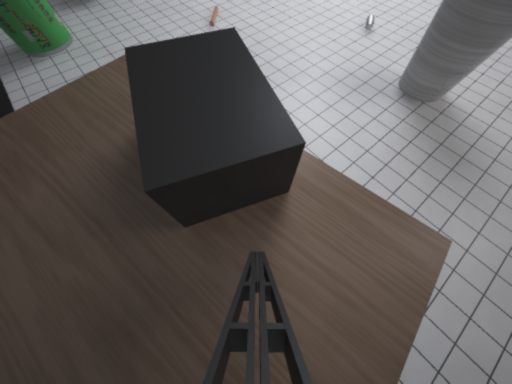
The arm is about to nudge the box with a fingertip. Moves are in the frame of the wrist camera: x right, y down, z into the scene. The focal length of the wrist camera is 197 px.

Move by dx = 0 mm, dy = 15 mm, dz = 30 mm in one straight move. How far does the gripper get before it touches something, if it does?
All the way
